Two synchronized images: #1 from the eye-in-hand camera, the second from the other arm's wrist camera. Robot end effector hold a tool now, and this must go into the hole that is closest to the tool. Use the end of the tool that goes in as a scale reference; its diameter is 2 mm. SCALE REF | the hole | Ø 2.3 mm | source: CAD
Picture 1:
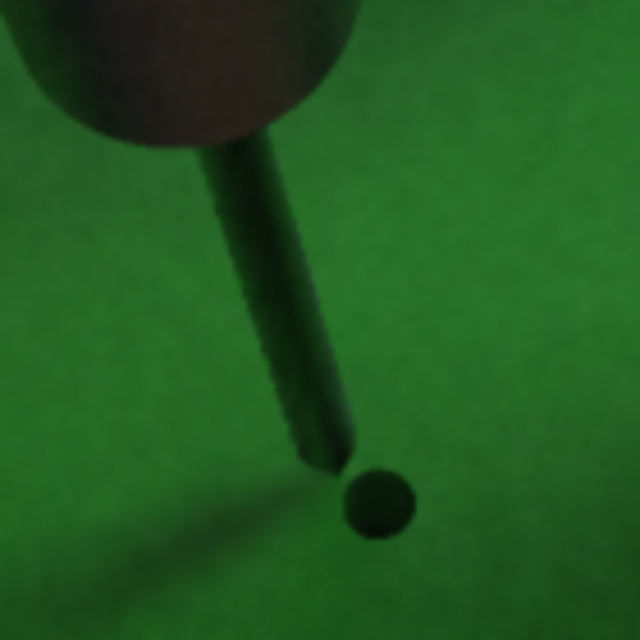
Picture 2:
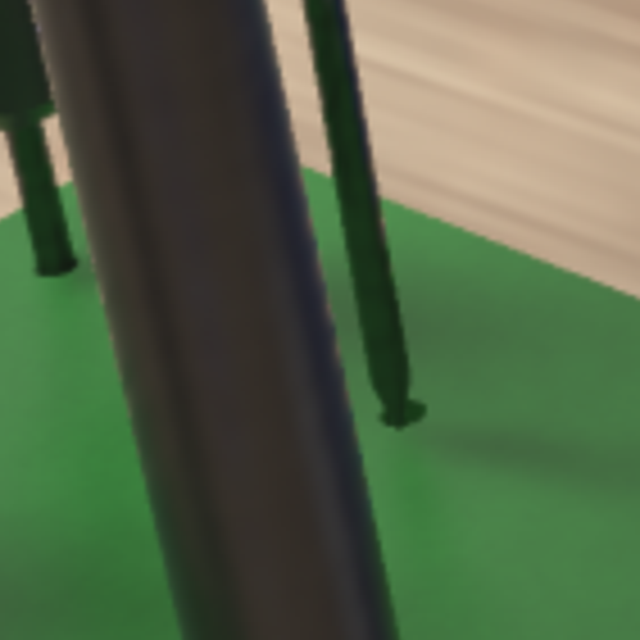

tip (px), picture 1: (336, 473)
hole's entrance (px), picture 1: (378, 504)
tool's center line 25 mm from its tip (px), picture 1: (228, 127)
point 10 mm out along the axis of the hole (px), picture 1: (364, 386)
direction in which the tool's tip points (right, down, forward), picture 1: [0.08, 0.31, 0.95]
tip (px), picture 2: (399, 429)
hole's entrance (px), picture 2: (403, 413)
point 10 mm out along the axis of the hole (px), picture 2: (366, 237)
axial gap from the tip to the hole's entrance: 0.2 mm
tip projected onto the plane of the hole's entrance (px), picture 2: (400, 432)
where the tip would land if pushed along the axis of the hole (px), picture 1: (336, 475)
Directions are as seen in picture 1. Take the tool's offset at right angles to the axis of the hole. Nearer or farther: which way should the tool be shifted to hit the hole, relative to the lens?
Nearer
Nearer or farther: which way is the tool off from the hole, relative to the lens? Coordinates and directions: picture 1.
Farther
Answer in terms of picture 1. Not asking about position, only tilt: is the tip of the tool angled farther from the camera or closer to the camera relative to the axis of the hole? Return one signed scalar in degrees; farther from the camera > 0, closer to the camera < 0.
-1
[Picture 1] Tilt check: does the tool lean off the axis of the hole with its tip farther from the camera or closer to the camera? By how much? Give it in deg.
closer, 1°
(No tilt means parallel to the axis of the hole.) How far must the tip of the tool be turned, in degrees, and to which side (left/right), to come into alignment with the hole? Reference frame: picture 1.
3 degrees, left
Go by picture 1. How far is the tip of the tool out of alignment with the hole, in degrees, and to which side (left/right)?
3 degrees, right
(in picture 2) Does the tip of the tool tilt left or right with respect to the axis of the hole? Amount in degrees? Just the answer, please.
left, 1°
